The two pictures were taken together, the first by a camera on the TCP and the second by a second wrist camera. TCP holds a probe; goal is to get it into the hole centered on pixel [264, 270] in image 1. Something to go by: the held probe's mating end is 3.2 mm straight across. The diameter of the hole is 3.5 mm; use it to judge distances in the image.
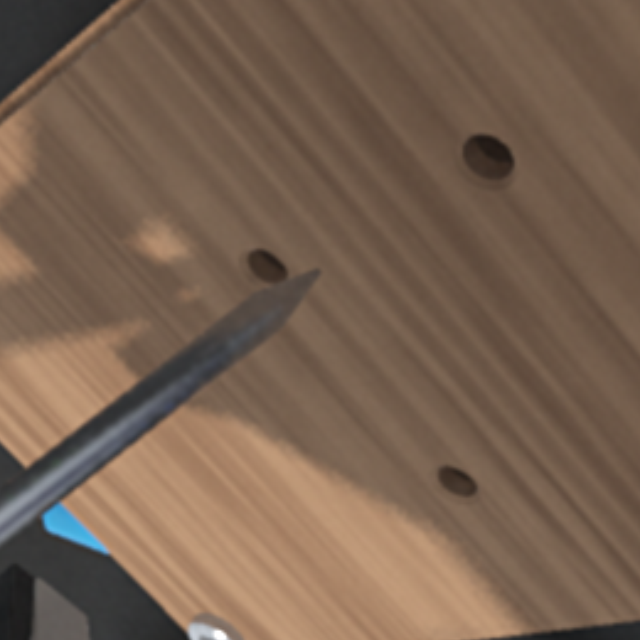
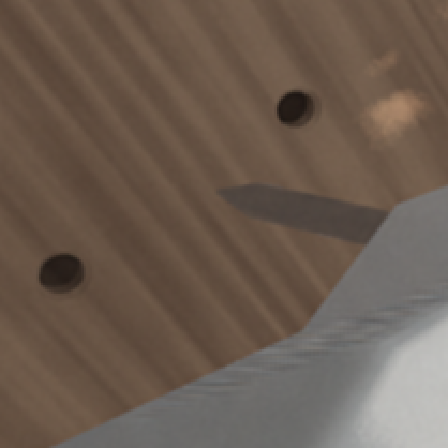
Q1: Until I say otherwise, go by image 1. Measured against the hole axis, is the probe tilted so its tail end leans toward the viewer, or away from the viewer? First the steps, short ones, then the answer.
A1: If it were straight, the probe would be seen about 51° from end-on
It's seen about 68° from end-on
Its tail end leans 68 - 51 = 17° away from the viewer, so its leading end points toward the viewer
=> away
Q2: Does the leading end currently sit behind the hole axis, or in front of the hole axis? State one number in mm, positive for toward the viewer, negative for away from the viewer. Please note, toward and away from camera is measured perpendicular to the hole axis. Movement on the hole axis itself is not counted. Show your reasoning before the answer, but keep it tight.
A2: Image 1: leading end at (318, 271), hole at (264, 270)
Image 2: leading end at (218, 191), hole at (297, 110)
Let g be the gap along the axis, d the offset away from image 1's camera, and s the offset to the right in image 1
s ≈ 3.1 mm
In image 1 it looks -2.3 mm out along the axis: 0.79 g + 0.61 d - 0.01 s = -2.3
In image 2 it looks 9.3 mm across the axis (down is positive): -1.0 d - 0.09 s = 9.3
Solving: g = 4.5 mm, d = -9.6 mm
=> +9.6
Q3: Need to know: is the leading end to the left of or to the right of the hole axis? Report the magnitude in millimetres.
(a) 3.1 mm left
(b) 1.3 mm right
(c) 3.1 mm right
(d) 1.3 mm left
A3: c
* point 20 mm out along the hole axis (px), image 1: (122, 451)
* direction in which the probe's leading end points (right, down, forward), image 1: [0.77, -0.60, 0.21]
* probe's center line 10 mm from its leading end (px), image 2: (301, 210)
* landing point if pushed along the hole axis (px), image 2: (200, 177)
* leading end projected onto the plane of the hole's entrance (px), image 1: (350, 229)
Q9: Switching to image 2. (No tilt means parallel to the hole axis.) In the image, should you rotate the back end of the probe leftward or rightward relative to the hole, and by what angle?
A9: Leftward, 21°
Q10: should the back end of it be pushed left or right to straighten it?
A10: left
